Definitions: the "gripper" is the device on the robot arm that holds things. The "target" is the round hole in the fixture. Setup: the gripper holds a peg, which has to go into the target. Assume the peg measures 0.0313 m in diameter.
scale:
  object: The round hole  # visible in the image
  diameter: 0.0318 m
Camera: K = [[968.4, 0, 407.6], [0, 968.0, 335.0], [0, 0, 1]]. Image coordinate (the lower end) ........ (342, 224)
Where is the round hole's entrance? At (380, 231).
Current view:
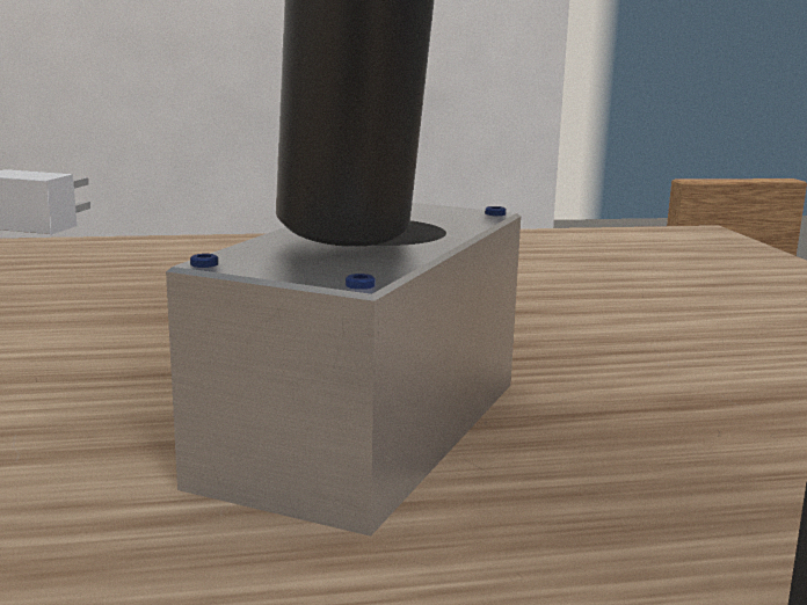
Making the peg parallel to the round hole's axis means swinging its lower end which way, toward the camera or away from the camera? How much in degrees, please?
toward, 9°
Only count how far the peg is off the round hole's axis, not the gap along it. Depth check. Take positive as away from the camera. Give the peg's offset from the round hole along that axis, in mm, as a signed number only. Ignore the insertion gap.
-5.0
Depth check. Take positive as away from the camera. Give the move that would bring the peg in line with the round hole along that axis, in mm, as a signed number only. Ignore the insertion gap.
+5.0
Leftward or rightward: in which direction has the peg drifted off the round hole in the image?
Leftward
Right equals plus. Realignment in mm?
9.0 mm
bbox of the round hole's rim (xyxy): [314, 218, 446, 245]
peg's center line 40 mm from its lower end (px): (355, 50)
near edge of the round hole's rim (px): (381, 245)
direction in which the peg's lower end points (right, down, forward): [-0.10, 0.89, 0.45]
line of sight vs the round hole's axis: 78°
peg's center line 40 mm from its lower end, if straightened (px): (343, 46)
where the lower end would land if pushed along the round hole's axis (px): (342, 234)
